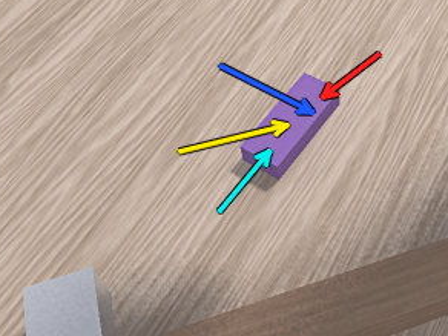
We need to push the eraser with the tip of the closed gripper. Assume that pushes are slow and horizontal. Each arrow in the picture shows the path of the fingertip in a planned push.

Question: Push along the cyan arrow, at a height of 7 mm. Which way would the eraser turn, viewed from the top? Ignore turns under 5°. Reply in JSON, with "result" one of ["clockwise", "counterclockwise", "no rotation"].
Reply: {"result": "no rotation"}
